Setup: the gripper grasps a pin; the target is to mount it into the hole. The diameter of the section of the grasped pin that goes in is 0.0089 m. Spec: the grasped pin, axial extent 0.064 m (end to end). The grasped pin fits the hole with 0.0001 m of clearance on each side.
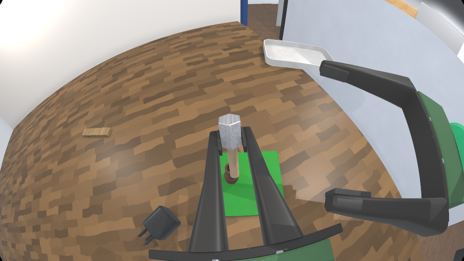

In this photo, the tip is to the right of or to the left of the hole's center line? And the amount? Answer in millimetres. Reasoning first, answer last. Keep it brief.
Tip at (234, 174), hole at (230, 167)
Gap along the axis ≈ 10.5 mm
Pushed straight in, it lands at (234, 178)
Its miss has a component of 3.6 px to the right
Scale that way ≈ 0.93 px/mm
Offset = 3.6 / 0.93 = 3.9 mm
So: 3.9 mm right

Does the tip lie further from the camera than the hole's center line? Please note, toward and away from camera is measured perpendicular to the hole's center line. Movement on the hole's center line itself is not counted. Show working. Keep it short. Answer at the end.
Tip at (234, 174), hole at (230, 167)
Gap along the axis ≈ 10.5 mm
Pushed straight in, it lands at (234, 178)
Its miss has a component of 10.3 px nearer to the camera
Scale that way ≈ 0.86 px/mm
Offset = 10.3 / 0.86 = 12.0 mm
So: no

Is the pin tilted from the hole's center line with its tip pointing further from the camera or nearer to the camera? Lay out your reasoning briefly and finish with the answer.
If it were straight, the pin would be seen about 19° from end-on
It's seen about 41° from end-on
Its top leans 41 - 19 = 22° further from the camera, so its tip points nearer to the camera
So: nearer

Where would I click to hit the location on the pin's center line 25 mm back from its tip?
(232, 156)

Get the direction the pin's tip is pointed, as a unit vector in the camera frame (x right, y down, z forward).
[0.08, 0.83, 0.54]

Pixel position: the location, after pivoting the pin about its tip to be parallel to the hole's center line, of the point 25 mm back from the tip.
(234, 165)
